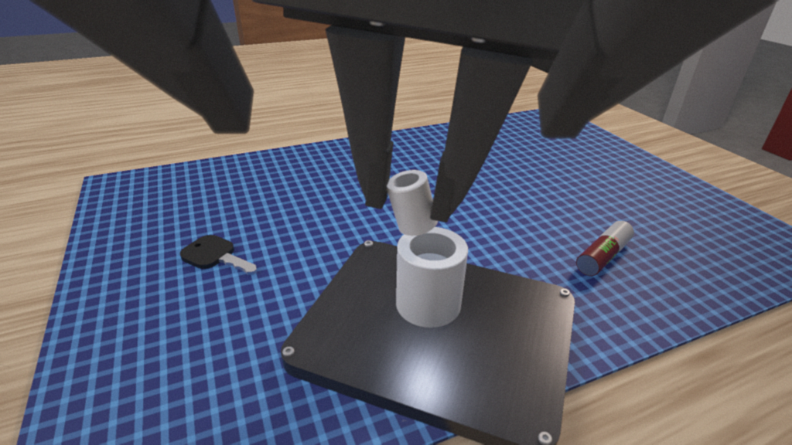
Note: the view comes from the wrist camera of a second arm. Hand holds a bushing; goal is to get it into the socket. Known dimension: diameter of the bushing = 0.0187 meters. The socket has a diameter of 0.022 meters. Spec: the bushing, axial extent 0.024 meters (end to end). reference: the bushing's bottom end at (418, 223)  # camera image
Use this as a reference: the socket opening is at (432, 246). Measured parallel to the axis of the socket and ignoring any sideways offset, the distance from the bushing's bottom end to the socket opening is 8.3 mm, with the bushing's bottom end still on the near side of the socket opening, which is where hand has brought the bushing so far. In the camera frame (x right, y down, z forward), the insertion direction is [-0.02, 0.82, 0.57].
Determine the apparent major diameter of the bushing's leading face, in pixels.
40 px

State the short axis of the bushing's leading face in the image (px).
21 px

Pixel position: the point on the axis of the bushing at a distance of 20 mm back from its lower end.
(408, 187)

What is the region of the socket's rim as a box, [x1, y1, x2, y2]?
[409, 232, 456, 260]

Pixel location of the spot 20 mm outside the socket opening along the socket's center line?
(435, 210)

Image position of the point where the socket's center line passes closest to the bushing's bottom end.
(433, 231)

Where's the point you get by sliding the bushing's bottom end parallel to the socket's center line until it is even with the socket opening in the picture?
(417, 238)

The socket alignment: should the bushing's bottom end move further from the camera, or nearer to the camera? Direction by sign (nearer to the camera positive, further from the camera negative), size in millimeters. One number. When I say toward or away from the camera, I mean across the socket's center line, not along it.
6

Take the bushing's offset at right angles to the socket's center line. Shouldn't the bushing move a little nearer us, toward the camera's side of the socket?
Yes

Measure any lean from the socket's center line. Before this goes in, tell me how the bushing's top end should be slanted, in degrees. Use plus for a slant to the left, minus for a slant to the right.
-15.5°

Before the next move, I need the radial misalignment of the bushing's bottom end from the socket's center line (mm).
9 mm

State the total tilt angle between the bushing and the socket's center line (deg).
15.5°
